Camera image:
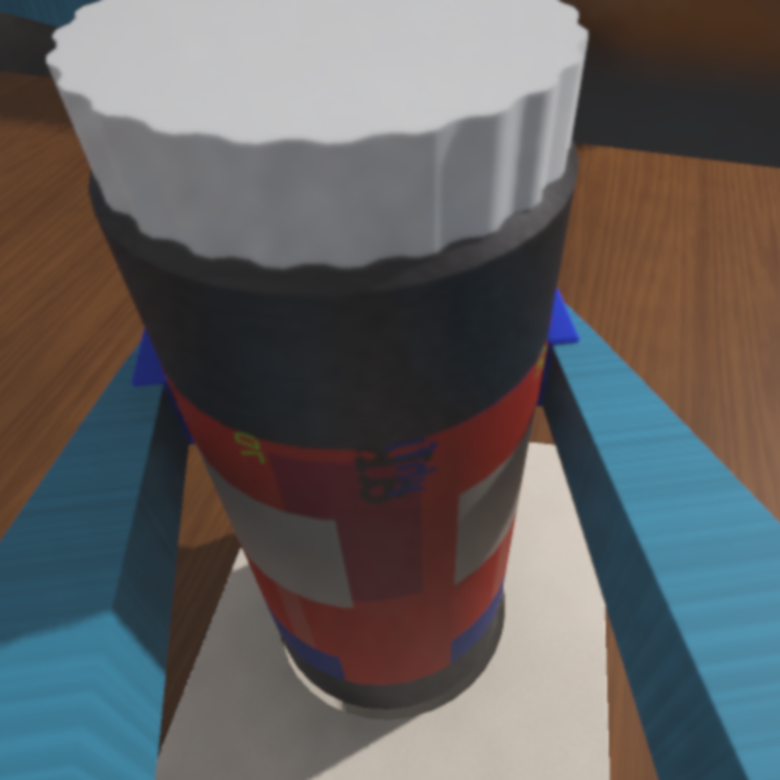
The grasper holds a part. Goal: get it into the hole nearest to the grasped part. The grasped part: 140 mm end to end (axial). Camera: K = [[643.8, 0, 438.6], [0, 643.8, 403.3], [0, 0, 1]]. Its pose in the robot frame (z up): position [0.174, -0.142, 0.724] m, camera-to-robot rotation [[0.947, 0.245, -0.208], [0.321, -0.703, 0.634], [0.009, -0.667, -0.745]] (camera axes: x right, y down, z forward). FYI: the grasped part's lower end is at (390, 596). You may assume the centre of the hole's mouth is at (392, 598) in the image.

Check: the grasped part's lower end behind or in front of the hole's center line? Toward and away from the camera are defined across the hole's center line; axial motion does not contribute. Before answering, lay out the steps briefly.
Leading end at (390, 596), hole at (392, 598)
Gap along the axis ≈ 4.5 mm
Pushed straight in, it lands at (390, 603)
Its miss has a component of 4.4 px toward the viewer
Scale that way ≈ 3.42 px/mm
Offset = 4.4 / 3.42 = 1.3 mm
Answer: In front
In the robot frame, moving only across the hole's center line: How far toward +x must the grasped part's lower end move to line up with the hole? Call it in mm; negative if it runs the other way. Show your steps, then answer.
Move to the right ≈ 0.7 mm, along [0.89, 0.46, 0.00]
Move away from the viewer ≈ 1.3 mm, along [-0.46, 0.89, 0.00]
x: 0.7 × 0.89 + 1.3 × -0.46 = 0.0 mm
Answer: 0.0
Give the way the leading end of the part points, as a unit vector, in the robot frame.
[0.00, 0.00, -1.00]
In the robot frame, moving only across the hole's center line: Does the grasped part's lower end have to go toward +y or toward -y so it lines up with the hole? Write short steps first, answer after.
Move to the right ≈ 0.7 mm, along [0.89, 0.46, 0.00]
Move away from the viewer ≈ 1.3 mm, along [-0.46, 0.89, 0.00]
y: 0.7 × 0.46 + 1.3 × 0.89 = 1.5 mm
Answer: +y
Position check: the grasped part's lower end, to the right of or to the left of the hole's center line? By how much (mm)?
0.7 mm left
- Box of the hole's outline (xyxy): [278, 503, 505, 719]
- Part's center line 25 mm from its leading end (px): (384, 550)
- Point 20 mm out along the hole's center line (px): (389, 564)
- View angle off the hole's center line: 25 degrees
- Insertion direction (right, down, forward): [-0.01, 0.67, 0.74]
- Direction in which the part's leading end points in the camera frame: [-0.01, 0.67, 0.74]
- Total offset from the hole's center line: 1.5 mm
